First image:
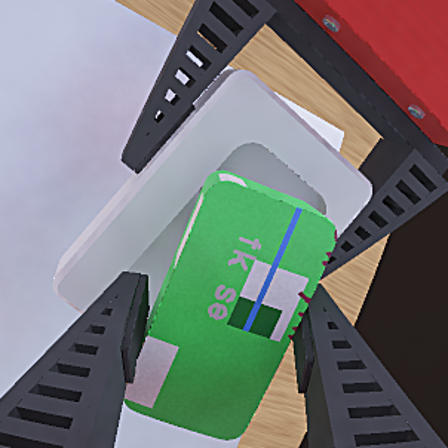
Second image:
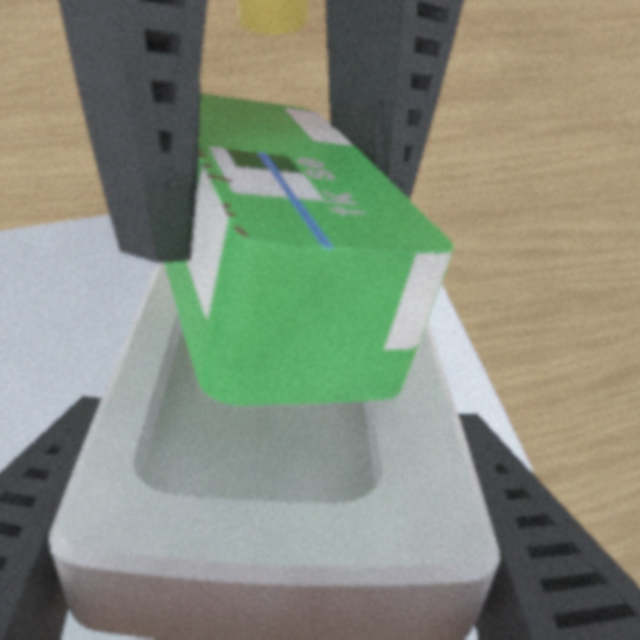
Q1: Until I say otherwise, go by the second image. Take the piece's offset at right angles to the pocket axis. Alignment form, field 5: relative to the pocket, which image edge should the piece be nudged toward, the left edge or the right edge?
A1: Right edge
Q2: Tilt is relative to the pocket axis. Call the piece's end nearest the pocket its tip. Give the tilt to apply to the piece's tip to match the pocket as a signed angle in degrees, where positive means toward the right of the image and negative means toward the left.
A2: +10°
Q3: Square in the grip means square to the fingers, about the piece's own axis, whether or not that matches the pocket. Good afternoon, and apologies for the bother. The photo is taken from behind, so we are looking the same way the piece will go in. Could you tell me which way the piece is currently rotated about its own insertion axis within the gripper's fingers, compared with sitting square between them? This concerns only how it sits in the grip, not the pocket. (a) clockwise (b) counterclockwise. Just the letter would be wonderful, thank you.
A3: a
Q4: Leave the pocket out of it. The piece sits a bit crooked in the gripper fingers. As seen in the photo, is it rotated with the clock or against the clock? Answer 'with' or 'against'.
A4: with
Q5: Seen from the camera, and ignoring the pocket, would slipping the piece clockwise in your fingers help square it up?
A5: No
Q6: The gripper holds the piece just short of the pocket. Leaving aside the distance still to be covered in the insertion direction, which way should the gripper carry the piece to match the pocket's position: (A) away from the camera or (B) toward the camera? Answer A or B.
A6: B
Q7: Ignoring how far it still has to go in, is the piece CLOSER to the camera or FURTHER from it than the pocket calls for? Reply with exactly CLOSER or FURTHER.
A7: FURTHER
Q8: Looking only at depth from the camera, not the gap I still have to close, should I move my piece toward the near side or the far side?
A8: Toward the near side.
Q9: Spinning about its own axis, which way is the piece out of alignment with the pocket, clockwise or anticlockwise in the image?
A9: It's out anticlockwise.
